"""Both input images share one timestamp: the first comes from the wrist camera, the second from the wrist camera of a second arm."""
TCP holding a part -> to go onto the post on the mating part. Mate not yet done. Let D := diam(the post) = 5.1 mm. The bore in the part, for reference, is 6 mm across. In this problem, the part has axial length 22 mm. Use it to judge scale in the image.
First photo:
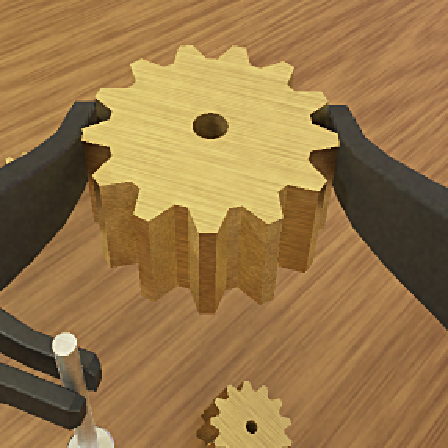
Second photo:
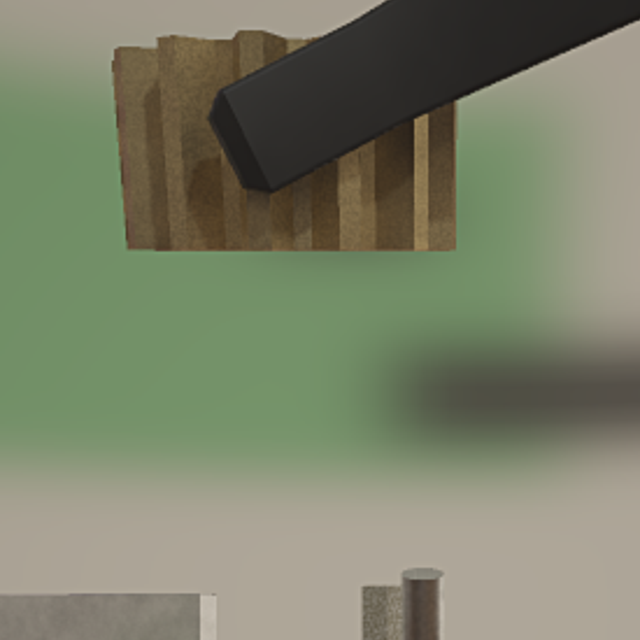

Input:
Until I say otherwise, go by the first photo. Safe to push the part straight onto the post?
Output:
No. Move the part 31.1 mm to the left and 2.3 mm toward the viewer. Then slide it straight on.
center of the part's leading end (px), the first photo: (209, 208)
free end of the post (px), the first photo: (64, 344)
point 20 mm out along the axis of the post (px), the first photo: (51, 291)
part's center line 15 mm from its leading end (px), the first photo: (210, 154)
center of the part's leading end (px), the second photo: (293, 250)
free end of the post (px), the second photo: (422, 573)
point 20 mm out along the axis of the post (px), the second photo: (422, 402)
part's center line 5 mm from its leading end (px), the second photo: (292, 209)
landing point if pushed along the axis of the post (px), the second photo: (303, 520)
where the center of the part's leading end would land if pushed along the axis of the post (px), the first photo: (208, 311)
